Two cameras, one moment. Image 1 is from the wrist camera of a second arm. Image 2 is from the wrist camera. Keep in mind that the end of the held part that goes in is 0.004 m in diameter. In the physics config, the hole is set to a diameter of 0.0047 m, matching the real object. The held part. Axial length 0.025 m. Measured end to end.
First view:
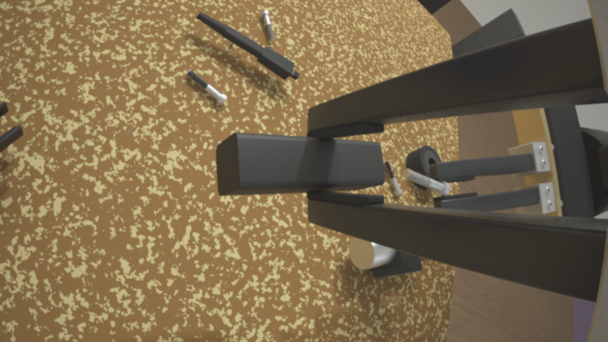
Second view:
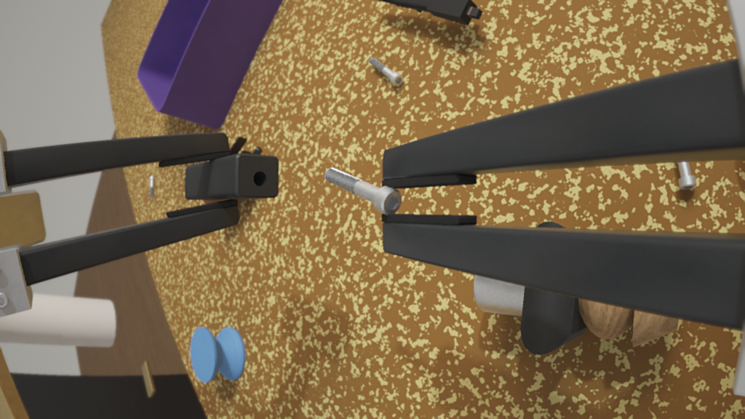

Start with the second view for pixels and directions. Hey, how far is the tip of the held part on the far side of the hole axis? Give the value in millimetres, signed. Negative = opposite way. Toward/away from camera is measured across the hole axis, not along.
5.9
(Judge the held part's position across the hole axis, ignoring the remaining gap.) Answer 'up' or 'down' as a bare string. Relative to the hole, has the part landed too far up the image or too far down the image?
down
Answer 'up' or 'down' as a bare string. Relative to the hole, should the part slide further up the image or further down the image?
up
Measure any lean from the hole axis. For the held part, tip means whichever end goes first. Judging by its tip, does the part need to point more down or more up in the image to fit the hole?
down
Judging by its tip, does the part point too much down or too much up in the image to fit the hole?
up
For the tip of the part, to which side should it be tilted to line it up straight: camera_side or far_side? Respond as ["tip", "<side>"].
["tip", "camera_side"]
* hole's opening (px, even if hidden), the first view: (366, 170)
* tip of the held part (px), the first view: (406, 173)
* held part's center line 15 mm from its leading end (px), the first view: (430, 183)
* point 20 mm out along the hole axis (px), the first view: (405, 170)
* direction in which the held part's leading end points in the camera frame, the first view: [-0.86, -0.29, -0.41]
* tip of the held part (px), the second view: (330, 174)
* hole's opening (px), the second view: (260, 178)
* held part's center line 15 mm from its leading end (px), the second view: (364, 190)
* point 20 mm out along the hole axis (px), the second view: (296, 174)
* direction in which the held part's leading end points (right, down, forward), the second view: [-0.61, -0.31, 0.73]
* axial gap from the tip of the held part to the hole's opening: 27.5 mm
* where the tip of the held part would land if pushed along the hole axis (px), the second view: (276, 179)
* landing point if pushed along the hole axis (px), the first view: (354, 173)
